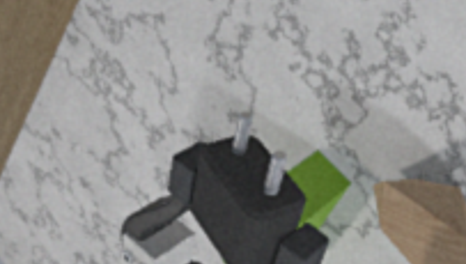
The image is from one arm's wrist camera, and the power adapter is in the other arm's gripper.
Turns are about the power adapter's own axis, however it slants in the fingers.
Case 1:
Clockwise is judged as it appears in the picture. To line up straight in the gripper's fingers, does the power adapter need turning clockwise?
no

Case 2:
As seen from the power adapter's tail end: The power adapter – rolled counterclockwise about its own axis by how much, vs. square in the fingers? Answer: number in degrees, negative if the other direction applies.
15.4

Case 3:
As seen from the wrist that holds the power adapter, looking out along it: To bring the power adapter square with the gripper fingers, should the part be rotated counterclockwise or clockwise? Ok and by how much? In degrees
clockwise, 15.4°
